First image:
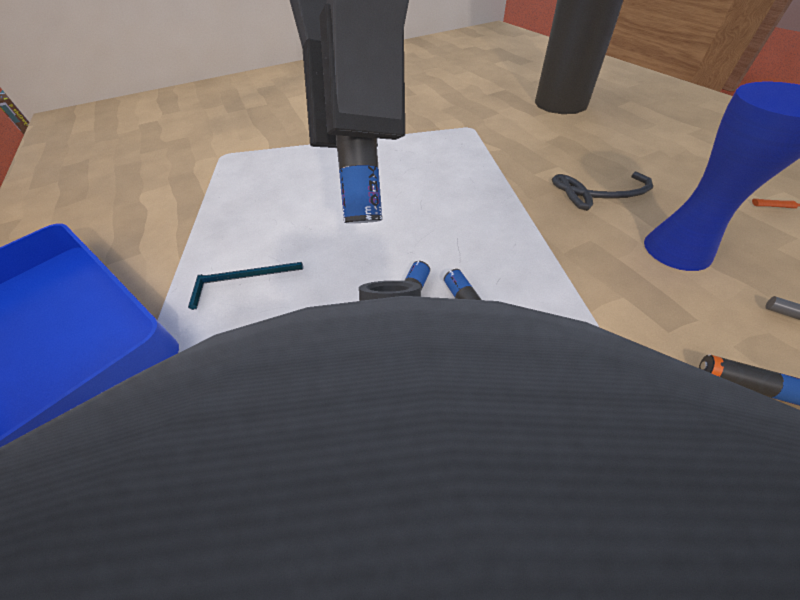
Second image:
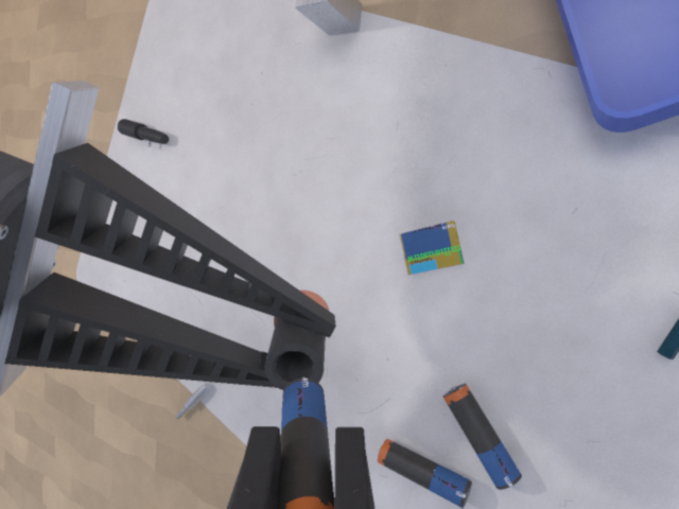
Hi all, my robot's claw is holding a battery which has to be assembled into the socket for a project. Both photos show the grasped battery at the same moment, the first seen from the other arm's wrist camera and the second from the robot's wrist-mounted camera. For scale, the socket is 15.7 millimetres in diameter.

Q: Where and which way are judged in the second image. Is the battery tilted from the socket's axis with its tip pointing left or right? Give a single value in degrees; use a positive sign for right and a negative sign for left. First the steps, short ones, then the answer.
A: Tip at (303, 394)
30 mm back along its center line: (305, 466)
If it were straight, that would be at (295, 466)
The difference has a component of 10.1 px right
At about 3.59 px/mm, that's 10.1 / 3.59 = 2.8 mm
Its back end leans asin(2.8 / 30) = 5° that way, so its tip points left
Answer: -5
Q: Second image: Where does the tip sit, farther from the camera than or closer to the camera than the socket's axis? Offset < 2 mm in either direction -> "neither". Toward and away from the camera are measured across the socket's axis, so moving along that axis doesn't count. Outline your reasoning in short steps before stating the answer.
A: The second image: tip at (303, 394), socket at (294, 368)
The first image: tip at (363, 222), socket at (389, 286)
Let g be the gap along the axis, d the offset away from the second image's camera, and s the offset to the right in the second image
s ≈ 4.6 mm
In the second image it looks 8.0 mm out along the axis: 0.6 g + 0.8 d - 0.02 s = 8.0
In the first image it looks 24.1 mm out along the axis: 0.98 g + 0.06 d + 0.2 s = 24.1
Solving: g = 24.1 mm, d = -8.0 mm
Answer: closer
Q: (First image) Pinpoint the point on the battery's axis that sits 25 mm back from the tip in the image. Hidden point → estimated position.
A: (357, 150)
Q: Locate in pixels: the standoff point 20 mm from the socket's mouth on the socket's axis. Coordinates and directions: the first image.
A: (388, 233)
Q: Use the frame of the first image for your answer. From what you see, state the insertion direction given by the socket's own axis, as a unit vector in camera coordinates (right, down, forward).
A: [0.02, 0.97, 0.25]
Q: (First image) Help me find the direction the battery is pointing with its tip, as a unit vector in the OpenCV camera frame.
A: [0.07, 0.98, 0.16]
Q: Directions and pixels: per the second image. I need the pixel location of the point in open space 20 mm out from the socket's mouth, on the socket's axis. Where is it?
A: (289, 403)
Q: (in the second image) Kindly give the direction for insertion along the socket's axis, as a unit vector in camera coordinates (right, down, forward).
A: [0.00, -0.37, 0.93]
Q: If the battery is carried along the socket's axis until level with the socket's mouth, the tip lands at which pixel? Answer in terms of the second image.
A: (308, 353)
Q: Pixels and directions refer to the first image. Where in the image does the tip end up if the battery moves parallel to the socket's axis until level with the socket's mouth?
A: (366, 286)
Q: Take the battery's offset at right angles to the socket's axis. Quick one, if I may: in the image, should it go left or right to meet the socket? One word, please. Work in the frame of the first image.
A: right
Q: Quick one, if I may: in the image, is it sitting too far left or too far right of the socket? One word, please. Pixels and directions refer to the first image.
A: left
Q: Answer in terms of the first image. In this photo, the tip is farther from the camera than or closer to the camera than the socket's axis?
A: farther
